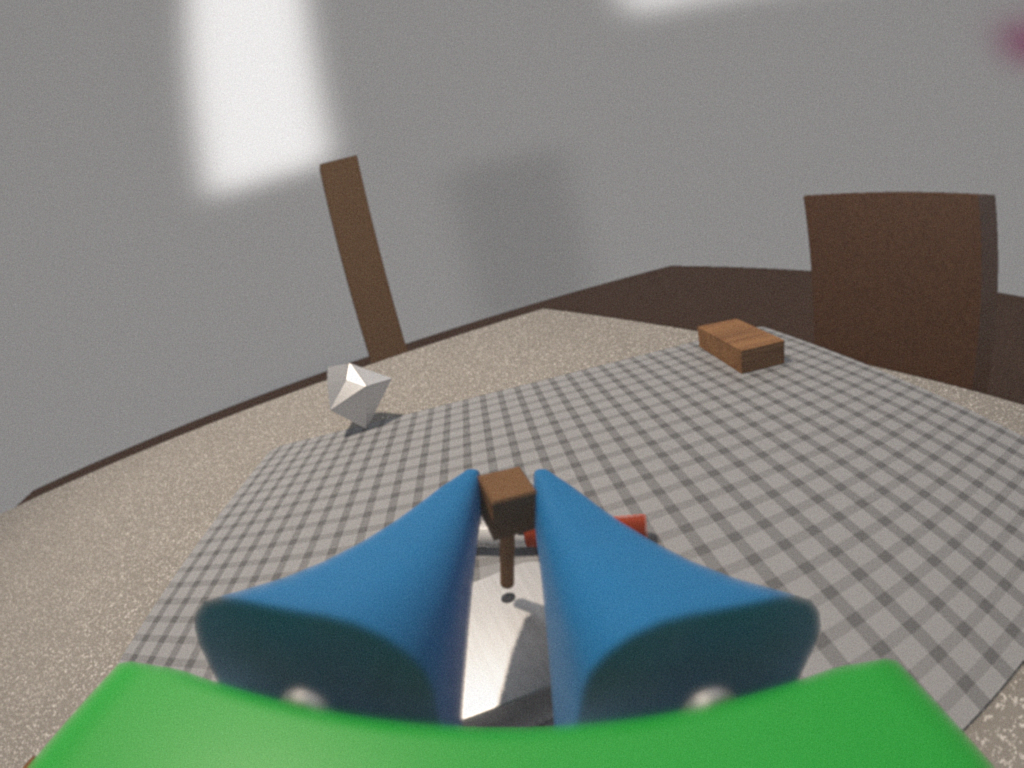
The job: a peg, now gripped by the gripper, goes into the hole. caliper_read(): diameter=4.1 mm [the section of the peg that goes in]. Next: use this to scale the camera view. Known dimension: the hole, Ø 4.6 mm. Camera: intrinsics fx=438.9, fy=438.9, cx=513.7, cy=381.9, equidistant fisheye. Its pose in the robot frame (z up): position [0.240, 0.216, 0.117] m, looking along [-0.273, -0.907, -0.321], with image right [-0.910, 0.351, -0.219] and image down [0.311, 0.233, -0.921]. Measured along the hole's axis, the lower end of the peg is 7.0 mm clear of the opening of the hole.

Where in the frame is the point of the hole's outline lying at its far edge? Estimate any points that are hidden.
(506, 592)
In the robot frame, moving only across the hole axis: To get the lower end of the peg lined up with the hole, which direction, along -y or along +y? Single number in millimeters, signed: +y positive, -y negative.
-2
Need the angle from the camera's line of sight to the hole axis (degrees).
44
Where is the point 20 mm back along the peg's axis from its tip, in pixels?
(507, 537)
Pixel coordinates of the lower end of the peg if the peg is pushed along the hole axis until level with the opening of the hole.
(512, 599)
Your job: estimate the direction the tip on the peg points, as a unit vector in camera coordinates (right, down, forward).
[-0.01, 0.90, 0.44]
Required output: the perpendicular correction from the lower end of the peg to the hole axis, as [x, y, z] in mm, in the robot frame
[0.9, -1.5, 0.0]
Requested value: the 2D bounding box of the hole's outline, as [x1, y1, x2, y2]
[500, 592, 515, 603]
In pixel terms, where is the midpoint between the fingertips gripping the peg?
(507, 495)
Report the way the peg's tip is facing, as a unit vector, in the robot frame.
[0.17, -0.19, -0.97]
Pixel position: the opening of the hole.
(508, 597)
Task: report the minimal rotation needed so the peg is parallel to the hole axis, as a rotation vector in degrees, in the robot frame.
[11, 10, 0]
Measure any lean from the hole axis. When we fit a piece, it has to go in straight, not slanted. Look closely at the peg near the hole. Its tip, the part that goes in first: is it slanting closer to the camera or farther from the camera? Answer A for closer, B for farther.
B
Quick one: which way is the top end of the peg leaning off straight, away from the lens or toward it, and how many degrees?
Toward the lens, 10°
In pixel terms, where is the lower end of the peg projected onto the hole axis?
(502, 582)
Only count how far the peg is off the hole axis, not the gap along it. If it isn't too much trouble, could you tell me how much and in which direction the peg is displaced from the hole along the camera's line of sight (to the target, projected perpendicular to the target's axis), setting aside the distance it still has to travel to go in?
1 mm toward the camera
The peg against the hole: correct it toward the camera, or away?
away
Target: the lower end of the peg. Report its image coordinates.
(507, 584)
